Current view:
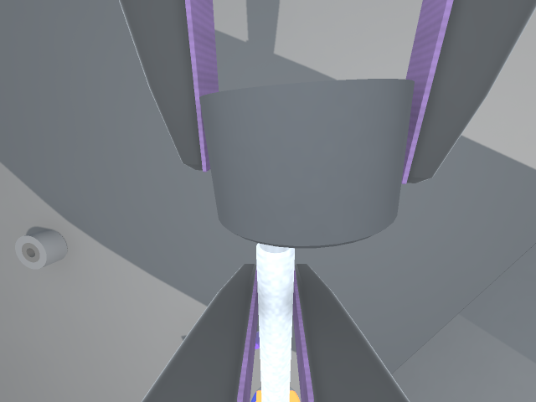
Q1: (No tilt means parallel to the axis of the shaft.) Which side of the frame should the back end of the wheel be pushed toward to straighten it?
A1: Right
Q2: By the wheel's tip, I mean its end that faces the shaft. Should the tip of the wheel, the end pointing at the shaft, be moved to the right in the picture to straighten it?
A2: No
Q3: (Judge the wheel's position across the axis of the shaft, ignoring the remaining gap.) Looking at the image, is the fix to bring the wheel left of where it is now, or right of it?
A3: The fix is to bring it left.
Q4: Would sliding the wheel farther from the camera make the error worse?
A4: No
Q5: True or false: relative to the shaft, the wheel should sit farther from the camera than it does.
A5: True
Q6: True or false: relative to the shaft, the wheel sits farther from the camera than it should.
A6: False
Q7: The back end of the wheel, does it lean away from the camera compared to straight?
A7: Yes
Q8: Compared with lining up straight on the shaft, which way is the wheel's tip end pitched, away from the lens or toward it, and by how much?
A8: Toward the lens, 2°
